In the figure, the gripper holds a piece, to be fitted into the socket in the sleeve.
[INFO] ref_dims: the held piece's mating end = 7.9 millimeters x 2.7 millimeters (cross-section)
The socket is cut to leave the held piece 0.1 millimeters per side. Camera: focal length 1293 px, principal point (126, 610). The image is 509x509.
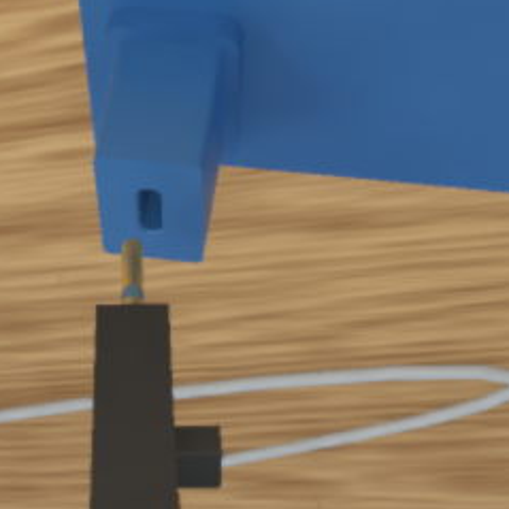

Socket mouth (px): (150, 212)
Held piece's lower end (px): (132, 265)
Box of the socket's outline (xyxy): [138, 191, 161, 232]
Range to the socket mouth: 17.4 cm
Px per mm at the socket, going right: 7.8
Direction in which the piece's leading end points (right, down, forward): [0.00, -0.70, 0.71]
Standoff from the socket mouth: 6.0 mm
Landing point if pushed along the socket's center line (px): (140, 226)
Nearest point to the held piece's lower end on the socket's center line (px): (142, 251)
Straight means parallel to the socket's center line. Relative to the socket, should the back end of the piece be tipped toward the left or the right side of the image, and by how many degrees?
Toward the left side, 6 degrees
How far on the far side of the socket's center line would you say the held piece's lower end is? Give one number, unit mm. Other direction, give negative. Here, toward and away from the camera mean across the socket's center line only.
3.3
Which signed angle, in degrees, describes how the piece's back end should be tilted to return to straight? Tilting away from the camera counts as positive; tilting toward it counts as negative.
+25°
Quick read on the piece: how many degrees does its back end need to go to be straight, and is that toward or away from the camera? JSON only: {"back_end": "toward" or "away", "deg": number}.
{"back_end": "away", "deg": 25}
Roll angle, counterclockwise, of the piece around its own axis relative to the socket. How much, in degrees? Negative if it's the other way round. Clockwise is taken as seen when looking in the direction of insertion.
0
